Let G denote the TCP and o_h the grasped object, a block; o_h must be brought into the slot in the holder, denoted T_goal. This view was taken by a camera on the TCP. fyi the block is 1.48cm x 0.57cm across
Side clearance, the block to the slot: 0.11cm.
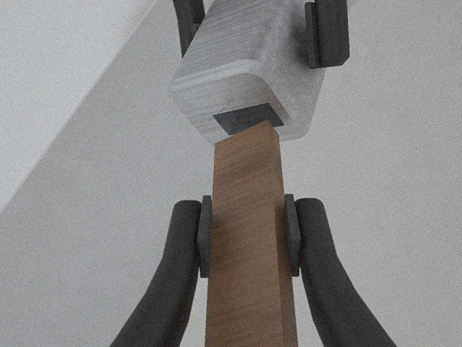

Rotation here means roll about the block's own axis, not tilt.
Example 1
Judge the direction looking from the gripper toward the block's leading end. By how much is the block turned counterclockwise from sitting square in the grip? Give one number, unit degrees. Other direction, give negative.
29

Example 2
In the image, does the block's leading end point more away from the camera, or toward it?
Away

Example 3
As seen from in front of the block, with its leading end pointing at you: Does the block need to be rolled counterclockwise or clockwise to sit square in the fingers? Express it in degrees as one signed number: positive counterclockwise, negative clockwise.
29
